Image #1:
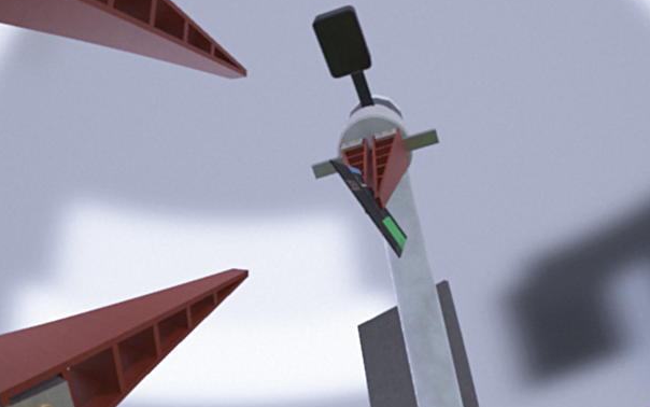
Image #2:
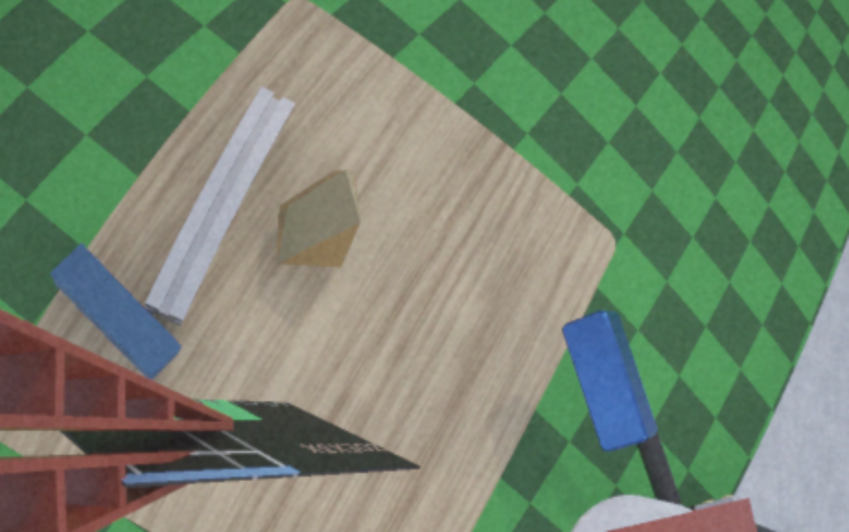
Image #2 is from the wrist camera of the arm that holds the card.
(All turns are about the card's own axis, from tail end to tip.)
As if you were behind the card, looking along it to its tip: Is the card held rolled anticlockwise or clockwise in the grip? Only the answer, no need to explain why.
Clockwise
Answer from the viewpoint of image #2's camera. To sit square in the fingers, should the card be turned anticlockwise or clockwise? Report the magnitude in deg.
Anticlockwise, 20°
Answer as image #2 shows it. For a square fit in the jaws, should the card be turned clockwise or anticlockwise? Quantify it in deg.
Anticlockwise, 20°
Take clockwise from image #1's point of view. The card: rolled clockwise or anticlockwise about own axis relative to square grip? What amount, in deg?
Anticlockwise, 20°
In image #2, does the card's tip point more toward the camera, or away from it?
Away
